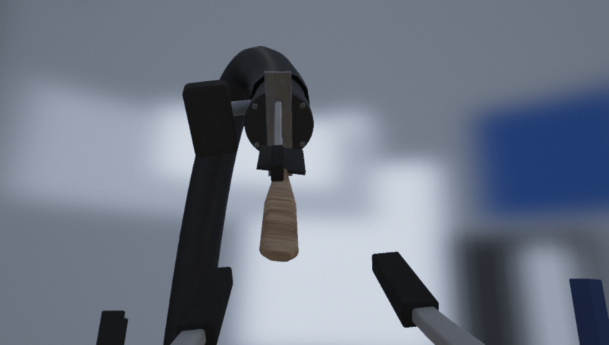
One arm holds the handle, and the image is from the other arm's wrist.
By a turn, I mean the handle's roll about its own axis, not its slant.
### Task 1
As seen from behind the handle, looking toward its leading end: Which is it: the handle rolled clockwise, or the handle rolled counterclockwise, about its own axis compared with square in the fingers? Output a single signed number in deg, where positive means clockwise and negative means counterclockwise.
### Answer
-9
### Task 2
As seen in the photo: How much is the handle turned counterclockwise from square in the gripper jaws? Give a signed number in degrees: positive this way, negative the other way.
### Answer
-9
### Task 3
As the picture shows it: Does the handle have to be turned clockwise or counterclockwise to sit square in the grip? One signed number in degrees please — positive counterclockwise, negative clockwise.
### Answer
9
